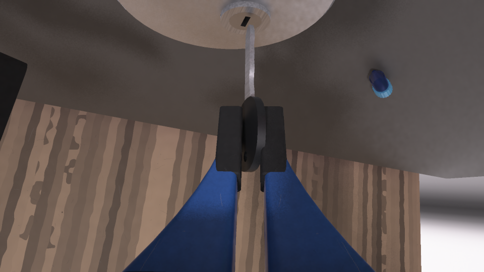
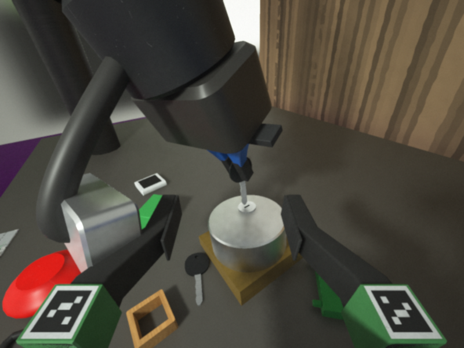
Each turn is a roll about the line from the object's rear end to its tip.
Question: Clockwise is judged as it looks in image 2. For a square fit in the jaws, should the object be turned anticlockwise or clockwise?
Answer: Anticlockwise
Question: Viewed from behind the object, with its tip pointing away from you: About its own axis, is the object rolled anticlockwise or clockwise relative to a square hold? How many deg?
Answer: 18° clockwise
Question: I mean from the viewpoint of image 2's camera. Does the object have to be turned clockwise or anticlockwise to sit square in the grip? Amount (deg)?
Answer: 18° anticlockwise
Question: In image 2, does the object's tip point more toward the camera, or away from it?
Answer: Away
